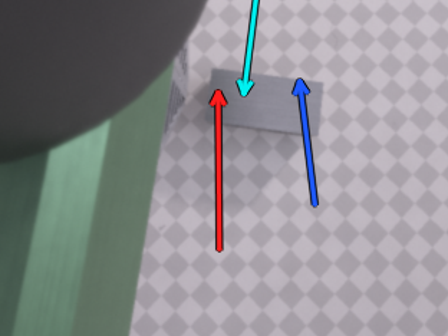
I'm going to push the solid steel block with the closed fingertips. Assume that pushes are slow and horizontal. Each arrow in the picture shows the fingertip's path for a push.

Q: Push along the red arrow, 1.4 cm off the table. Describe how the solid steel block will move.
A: It slides, and turns clockwise by about 40° (seen from above).
